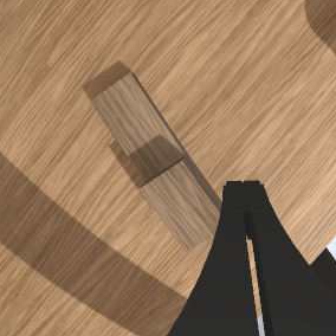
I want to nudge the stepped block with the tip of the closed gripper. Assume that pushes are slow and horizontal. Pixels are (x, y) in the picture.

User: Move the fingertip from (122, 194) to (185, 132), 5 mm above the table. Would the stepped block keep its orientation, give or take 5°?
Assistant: No.
